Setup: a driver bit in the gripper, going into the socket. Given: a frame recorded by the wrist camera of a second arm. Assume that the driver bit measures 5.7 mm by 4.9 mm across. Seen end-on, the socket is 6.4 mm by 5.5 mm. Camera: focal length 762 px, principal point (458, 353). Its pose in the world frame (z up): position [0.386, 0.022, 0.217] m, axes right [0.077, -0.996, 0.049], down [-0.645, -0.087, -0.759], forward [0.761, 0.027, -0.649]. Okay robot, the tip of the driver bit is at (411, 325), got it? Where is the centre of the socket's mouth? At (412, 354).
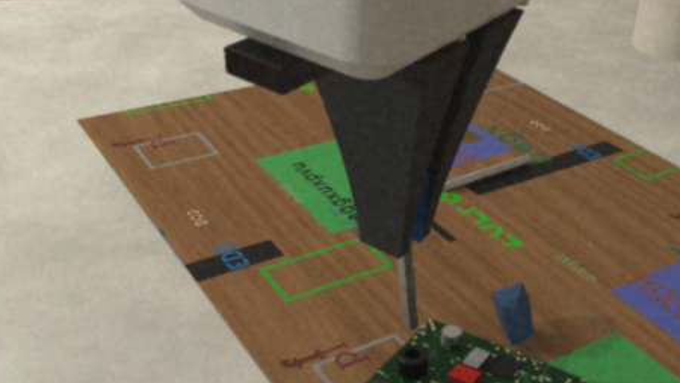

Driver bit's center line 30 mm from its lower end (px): (405, 258)
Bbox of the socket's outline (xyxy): [405, 348, 420, 359]
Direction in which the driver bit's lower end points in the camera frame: [0.02, 0.69, 0.72]
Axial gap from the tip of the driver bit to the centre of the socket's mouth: 0.012 m
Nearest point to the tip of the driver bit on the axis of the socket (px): (413, 327)
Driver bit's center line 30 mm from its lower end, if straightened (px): (412, 253)
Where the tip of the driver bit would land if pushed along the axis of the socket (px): (410, 352)
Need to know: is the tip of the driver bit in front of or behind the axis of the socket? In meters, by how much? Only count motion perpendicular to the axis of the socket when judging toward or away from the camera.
Behind, 0.001 m
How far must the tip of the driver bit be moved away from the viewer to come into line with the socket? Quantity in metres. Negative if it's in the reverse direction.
-0.001
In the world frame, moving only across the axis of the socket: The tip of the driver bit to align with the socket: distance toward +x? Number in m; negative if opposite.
-0.001
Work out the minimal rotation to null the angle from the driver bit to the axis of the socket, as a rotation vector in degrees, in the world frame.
[3, 6, 0]
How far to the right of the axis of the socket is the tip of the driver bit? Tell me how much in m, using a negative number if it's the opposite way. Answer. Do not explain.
-0.001
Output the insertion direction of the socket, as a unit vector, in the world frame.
[0.00, 0.00, -1.00]
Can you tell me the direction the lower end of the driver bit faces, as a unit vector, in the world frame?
[0.10, -0.06, -0.99]
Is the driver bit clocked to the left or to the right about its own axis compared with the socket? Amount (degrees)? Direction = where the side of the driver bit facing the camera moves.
Unclear from this view: probably between 13° left and 22° right. A closer look or another angle would help.
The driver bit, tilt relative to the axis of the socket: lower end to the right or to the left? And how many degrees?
Right, 4°
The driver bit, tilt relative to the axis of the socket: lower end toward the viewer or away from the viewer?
Away
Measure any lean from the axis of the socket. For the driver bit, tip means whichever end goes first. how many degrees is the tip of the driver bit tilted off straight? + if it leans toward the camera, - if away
-5°
